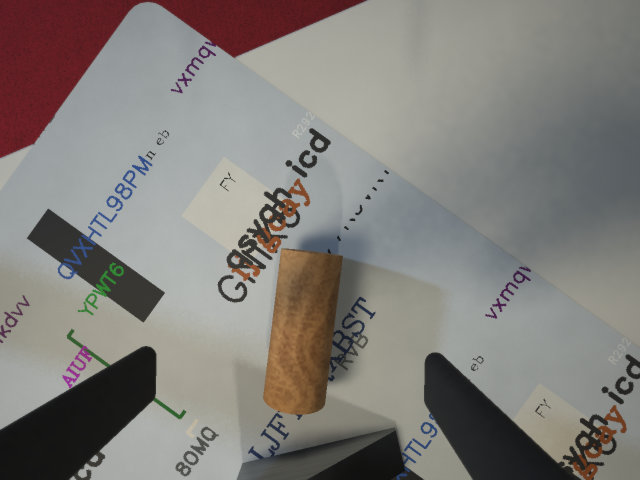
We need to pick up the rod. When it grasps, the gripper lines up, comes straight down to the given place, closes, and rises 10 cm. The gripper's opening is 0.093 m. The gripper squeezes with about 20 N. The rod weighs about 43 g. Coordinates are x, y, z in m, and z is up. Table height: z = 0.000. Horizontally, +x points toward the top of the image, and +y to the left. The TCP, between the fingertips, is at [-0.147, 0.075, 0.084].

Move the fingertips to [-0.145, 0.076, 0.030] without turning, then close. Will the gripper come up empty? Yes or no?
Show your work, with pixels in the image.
Open fingertips: [206, 328] and [389, 332]
Their height above the table: 0.030 m
Way in: clear.
The fingers overlap it by 0.004 m from their tips.
They meet a corner or a slope.
That's too steep for friction to hold.
Answer: Yes

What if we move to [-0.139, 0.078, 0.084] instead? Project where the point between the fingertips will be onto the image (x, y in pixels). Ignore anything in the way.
[280, 357]

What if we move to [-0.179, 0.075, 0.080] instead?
[291, 464]
